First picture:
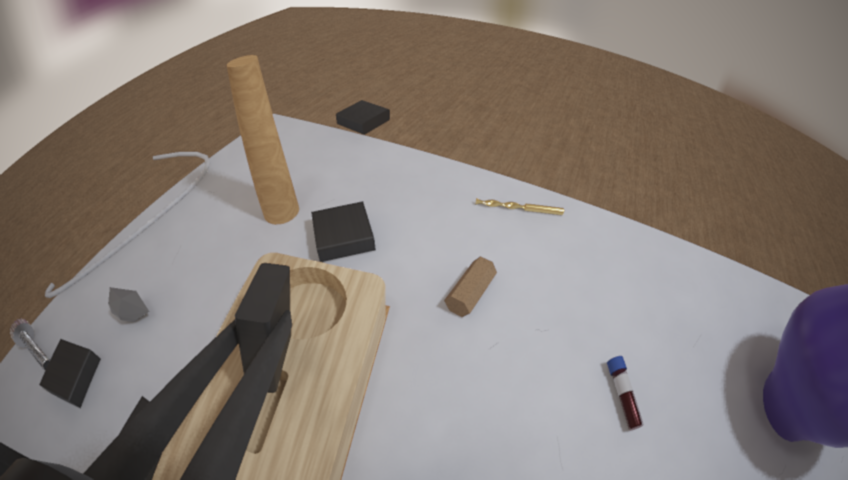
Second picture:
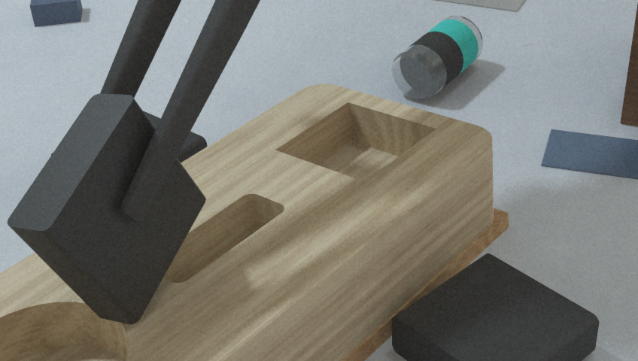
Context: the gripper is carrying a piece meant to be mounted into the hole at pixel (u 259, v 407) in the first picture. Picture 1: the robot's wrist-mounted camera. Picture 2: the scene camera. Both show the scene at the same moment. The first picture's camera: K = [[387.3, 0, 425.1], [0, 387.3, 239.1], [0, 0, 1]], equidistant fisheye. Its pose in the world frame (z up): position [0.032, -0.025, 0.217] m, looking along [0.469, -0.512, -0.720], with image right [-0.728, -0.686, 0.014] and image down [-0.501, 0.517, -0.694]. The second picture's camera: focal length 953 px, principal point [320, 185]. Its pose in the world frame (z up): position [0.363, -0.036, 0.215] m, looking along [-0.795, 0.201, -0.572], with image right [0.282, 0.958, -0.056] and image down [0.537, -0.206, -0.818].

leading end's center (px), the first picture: [270, 358]
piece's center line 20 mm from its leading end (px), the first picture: [267, 329]
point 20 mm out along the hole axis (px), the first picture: [247, 393]
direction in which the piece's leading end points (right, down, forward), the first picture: [-0.17, 0.89, 0.43]
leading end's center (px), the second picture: [153, 254]
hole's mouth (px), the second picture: [216, 235]
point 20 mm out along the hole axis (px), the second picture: [205, 180]
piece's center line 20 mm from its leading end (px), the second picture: [117, 212]
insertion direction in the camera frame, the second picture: [0.11, 0.84, 0.53]
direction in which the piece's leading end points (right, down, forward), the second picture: [0.36, 0.62, 0.69]
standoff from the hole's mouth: 9 mm
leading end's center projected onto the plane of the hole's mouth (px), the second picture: [159, 278]
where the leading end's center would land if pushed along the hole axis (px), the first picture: [274, 365]
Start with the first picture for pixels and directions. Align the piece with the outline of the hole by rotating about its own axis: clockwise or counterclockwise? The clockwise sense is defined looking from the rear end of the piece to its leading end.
clockwise
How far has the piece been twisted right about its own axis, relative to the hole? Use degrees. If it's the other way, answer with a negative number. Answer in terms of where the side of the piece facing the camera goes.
13
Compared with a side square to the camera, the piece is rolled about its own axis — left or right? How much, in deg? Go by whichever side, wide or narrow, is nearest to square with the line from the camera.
17° left
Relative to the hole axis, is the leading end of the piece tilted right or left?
left
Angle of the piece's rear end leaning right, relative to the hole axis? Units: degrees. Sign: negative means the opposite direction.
5
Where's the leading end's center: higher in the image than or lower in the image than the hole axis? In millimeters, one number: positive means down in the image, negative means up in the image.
-24
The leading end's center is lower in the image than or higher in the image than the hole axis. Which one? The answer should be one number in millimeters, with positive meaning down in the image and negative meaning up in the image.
-24
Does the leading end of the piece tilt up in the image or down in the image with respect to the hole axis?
down
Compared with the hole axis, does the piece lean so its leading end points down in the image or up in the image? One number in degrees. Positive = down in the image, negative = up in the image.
21
